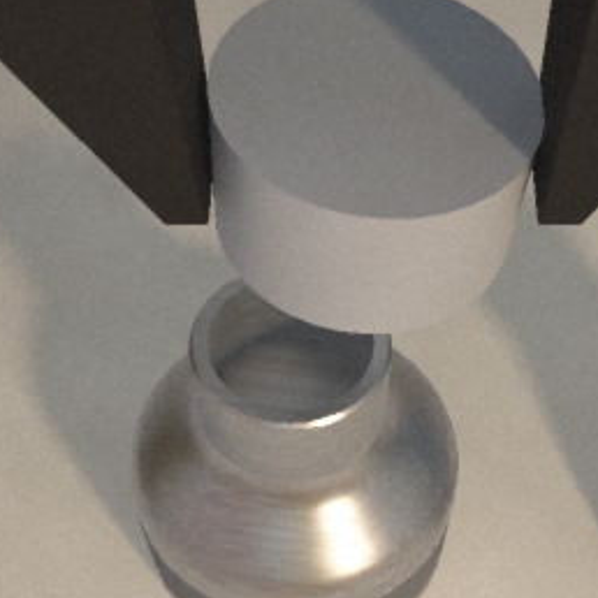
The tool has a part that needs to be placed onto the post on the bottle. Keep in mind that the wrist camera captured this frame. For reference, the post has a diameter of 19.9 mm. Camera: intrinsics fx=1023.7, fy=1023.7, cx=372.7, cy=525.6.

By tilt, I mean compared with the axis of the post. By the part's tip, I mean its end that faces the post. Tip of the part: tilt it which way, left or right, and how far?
2.8° to the right
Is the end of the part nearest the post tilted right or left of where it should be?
left
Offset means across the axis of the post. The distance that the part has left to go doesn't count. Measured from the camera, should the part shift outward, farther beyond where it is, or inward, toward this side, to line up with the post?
Outward
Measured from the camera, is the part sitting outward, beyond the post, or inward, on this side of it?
Inward
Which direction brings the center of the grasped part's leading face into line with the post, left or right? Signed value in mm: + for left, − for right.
6.3
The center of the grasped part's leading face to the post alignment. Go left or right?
left
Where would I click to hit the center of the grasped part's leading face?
(363, 217)
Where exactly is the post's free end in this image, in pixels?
(290, 341)
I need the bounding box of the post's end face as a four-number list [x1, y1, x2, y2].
[189, 262, 392, 427]
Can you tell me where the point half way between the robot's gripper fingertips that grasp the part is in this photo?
(373, 186)
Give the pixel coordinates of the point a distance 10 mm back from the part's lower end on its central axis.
(375, 116)
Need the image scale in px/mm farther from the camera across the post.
8.3
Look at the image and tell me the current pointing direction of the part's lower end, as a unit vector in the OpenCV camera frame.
[-0.10, 0.45, 0.89]
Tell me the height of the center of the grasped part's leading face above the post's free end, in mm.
19.4 mm
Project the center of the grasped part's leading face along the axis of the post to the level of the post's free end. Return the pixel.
(355, 361)
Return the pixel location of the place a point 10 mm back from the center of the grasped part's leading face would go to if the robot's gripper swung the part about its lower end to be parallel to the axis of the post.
(368, 116)
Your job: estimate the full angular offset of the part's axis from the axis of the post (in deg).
2.8°
